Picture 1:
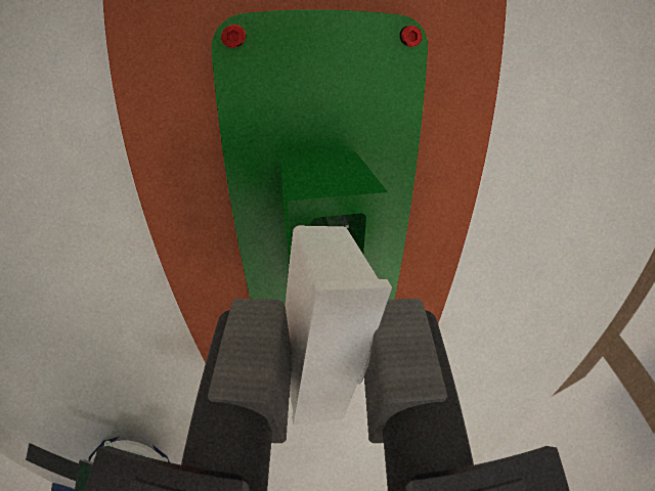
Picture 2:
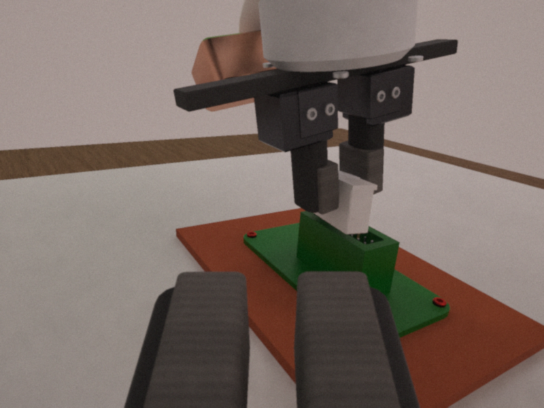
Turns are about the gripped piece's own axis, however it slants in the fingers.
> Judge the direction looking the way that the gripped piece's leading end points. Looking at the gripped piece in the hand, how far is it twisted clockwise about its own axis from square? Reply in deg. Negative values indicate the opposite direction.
+9

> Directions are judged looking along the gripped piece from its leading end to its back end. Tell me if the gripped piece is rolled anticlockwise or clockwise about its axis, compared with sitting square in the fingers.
anticlockwise

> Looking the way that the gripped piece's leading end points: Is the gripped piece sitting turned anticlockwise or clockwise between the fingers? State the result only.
clockwise
